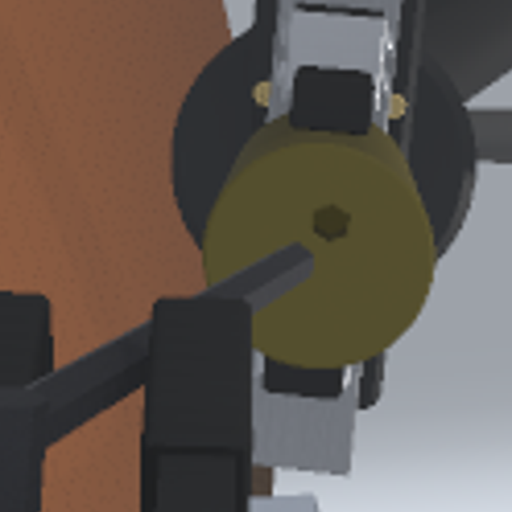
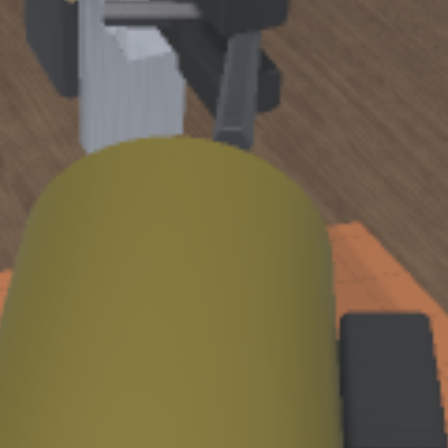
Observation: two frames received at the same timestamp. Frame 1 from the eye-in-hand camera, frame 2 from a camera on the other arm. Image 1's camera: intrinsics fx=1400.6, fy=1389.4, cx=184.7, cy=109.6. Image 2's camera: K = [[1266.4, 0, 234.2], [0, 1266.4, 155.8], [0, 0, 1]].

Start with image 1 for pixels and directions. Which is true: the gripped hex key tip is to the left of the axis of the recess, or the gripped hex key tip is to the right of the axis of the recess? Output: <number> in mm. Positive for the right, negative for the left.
-4

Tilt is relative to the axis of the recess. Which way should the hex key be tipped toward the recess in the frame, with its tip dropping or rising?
rising

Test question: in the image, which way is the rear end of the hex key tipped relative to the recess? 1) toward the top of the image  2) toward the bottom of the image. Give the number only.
1

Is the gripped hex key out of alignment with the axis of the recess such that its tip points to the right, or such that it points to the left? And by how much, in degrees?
right, 15°

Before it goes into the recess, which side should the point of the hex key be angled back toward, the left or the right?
It should be angled back toward the left.
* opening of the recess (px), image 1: [330, 223]
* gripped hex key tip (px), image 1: [296, 261]
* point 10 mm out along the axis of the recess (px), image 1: [330, 236]
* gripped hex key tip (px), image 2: [231, 145]
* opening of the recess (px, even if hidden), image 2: [225, 253]
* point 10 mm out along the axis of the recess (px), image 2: [228, 200]
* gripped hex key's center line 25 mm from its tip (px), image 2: [238, 92]
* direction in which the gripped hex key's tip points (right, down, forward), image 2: [-0.04, 0.33, -0.94]
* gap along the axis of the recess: 28 mm
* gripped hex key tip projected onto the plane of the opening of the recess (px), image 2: [224, 284]
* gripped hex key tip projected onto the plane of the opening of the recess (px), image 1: [301, 222]

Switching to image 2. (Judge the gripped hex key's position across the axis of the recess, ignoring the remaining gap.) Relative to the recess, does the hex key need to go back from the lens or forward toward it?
Forward toward the lens, 4 mm.

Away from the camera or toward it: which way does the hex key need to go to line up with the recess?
toward
